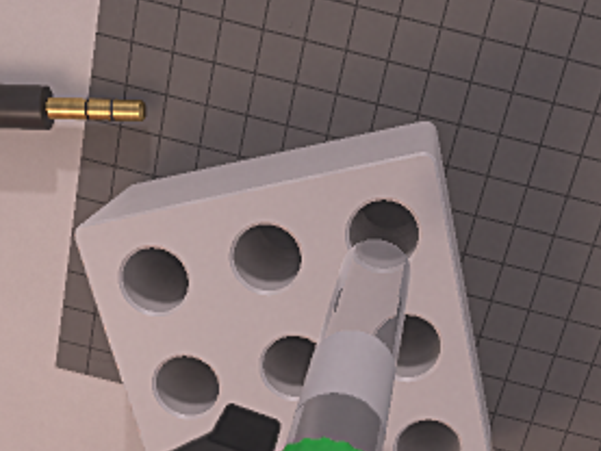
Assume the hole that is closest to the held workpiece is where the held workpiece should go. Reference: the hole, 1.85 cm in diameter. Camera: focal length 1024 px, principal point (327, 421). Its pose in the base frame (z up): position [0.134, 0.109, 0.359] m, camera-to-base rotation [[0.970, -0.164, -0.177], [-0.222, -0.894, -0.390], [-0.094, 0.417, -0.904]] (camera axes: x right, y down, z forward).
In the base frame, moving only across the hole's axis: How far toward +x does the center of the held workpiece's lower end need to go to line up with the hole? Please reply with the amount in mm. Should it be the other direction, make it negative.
0.7
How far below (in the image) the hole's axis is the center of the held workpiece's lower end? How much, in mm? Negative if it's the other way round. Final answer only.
1.3
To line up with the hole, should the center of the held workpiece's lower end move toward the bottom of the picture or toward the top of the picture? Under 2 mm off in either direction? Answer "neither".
neither
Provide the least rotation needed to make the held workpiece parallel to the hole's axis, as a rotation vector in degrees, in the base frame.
[-6, 4, 0]
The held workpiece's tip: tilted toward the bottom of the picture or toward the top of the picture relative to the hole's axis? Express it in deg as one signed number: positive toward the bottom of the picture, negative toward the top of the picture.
-7
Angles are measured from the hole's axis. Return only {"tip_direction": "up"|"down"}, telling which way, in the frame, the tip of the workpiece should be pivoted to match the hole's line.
{"tip_direction": "down"}
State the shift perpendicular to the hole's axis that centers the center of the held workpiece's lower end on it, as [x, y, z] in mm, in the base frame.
[0.7, 1.2, 0.0]
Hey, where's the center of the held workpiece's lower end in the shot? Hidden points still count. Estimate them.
(376, 271)
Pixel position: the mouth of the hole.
(383, 235)
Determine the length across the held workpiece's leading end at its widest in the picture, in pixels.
63 px
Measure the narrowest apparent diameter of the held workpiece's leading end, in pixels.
58 px
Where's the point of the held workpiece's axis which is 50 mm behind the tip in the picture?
(352, 370)
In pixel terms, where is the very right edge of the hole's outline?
(418, 236)
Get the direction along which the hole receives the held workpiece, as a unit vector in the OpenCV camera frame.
[0.09, -0.42, 0.90]
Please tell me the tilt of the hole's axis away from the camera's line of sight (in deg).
15°
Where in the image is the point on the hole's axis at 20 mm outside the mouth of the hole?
(380, 256)
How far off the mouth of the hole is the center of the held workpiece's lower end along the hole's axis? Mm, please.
Can't tell exactly from nearly end-on: roughly 13 to 42 mm. A side view would help.
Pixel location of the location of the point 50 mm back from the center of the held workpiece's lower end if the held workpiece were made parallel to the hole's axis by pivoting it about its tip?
(363, 343)
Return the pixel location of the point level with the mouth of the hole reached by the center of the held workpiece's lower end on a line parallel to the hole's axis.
(381, 240)
